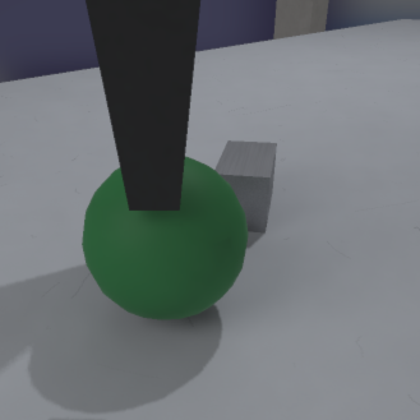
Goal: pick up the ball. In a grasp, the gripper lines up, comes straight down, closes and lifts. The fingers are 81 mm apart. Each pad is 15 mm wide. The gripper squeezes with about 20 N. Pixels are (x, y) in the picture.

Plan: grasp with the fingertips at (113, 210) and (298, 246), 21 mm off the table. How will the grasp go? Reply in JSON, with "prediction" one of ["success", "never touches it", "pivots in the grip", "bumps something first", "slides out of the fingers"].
{"prediction": "slides out of the fingers"}
